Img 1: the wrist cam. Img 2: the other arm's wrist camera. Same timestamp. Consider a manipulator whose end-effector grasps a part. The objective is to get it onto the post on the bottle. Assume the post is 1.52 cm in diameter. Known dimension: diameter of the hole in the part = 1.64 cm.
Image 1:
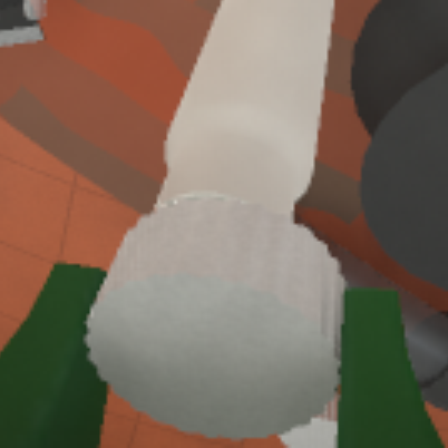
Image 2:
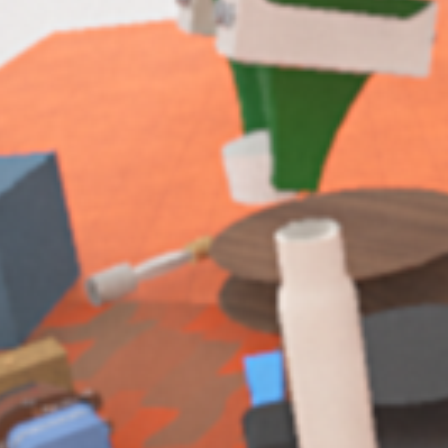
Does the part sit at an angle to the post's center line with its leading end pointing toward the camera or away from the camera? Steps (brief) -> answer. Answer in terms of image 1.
Leading end at (230,285)
10 mm back along its center line: (213,353)
If it were straight, that would be at (213,358)
The difference has a component of 4.7 px toward the camera
At about 6.66 px/mm, that's 4.7 / 6.66 = 0.7 mm
Its tail end leans asin(0.7 / 10) = 4° that way, so its leading end points away from the camera
Final answer: Away
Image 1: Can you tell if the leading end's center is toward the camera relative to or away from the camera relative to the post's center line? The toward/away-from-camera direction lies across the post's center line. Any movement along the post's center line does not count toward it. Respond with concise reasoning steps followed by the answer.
Image 1: leading end at (230,285), post at (216,245)
Image 2: leading end at (278,186), post at (307,230)
Let g be the gap along the axis, d the offset away from image 1's camera, and s the offset to the right in image 1
s ≈ 2.3 mm
In image 1 it looks 3.6 mm out along the axis: 0.69 g + 0.73 d - 0.01 s = 3.6
In image 2 it looks -5.5 mm across the axis (right is positive): 1.0 d - 0.01 s = -5.5
Solving: g = 11.0 mm, d = -5.5 mm
Final answer: Toward
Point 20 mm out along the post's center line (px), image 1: (182,376)
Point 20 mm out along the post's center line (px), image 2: (296,150)
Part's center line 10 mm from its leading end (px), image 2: (269,147)
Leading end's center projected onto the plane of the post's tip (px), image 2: (284,230)
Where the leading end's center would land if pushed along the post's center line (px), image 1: (245,215)
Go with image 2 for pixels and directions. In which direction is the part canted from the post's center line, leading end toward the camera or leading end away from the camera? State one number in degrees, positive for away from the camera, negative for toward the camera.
+1
